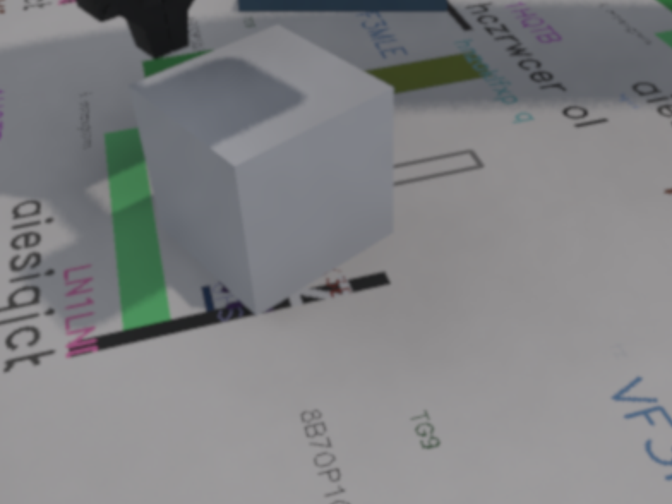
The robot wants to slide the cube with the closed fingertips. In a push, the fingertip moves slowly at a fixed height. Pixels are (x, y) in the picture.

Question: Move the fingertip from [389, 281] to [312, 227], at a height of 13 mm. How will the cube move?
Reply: It slides along with almost no turn.
